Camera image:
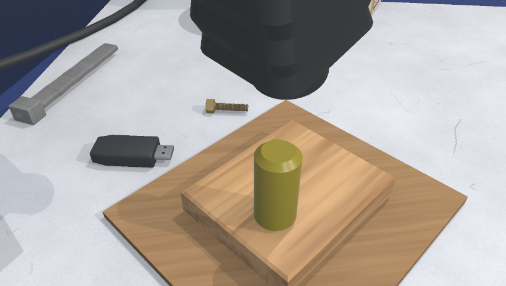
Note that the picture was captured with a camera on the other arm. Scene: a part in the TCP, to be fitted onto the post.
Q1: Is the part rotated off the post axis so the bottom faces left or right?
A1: right

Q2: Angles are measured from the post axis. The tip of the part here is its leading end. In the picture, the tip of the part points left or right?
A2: right

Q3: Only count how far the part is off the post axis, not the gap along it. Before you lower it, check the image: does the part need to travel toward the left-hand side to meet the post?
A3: Yes

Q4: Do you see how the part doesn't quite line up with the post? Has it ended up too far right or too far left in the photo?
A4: It's ended up too far right.

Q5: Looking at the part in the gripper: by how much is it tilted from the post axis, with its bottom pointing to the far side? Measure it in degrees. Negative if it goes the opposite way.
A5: 16

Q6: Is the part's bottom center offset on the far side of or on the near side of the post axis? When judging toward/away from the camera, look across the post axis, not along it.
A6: near side

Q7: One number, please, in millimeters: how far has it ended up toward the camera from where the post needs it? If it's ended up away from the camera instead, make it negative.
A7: +1.9 mm

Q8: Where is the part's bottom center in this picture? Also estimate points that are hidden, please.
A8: (288, 70)

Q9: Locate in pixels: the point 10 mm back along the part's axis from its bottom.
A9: (285, 38)

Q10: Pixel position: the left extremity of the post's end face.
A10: (260, 149)

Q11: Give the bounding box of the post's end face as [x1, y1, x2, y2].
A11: [261, 139, 296, 162]

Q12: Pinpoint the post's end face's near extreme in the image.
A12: (277, 162)

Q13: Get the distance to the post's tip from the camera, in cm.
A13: 12.2 cm

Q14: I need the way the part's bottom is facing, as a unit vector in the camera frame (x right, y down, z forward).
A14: [0.14, 0.56, 0.81]

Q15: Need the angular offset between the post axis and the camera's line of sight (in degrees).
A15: 49

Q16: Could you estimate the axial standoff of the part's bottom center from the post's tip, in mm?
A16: 27.7

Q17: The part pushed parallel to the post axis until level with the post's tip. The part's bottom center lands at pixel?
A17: (283, 155)

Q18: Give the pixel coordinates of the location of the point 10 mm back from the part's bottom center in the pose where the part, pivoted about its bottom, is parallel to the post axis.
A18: (291, 31)
